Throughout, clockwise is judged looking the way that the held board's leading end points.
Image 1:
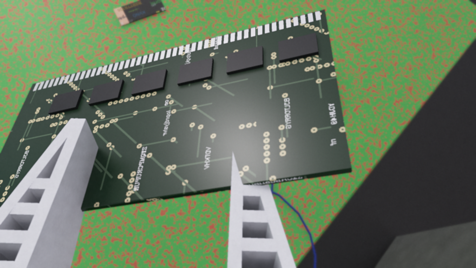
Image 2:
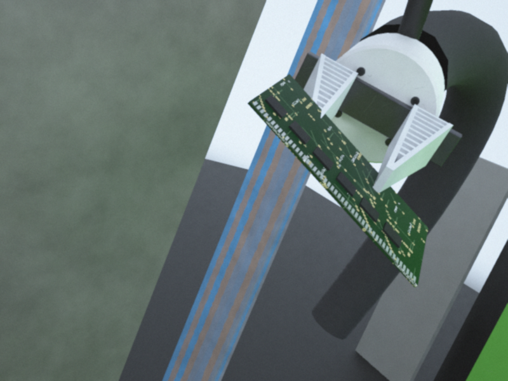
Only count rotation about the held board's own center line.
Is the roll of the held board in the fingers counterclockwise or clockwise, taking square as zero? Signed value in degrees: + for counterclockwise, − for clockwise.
20
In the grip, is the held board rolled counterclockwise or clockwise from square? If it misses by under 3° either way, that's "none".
Counterclockwise
